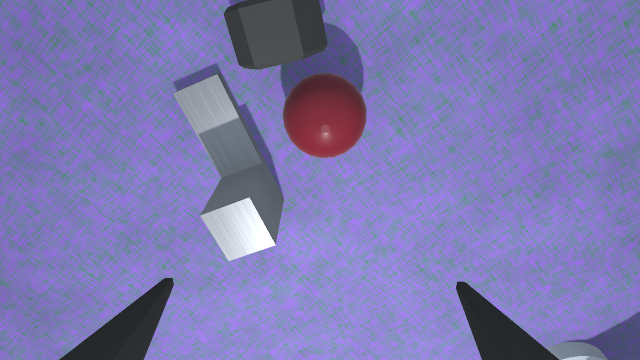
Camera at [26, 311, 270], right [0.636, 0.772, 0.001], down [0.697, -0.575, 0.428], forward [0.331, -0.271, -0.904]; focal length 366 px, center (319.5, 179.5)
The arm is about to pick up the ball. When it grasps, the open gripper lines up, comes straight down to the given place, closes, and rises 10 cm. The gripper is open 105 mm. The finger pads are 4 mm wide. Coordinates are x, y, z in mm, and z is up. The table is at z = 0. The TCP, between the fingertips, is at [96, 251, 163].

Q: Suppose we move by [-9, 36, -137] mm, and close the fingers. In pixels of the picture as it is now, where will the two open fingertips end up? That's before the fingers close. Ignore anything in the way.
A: [272, 109] and [427, 111]

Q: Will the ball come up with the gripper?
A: Yes

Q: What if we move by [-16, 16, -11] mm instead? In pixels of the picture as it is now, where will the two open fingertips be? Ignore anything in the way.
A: [179, 213] and [461, 217]

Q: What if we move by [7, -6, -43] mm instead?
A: [207, 236] and [422, 238]

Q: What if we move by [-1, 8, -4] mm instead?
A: [188, 260] and [469, 264]

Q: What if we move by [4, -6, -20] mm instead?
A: [187, 262] and [431, 265]

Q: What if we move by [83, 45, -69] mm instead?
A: [377, 249] and [557, 251]

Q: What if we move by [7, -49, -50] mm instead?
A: [157, 271] and [353, 274]

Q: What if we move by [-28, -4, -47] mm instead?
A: [158, 180] and [384, 183]

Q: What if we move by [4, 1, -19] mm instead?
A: [198, 253] and [448, 257]
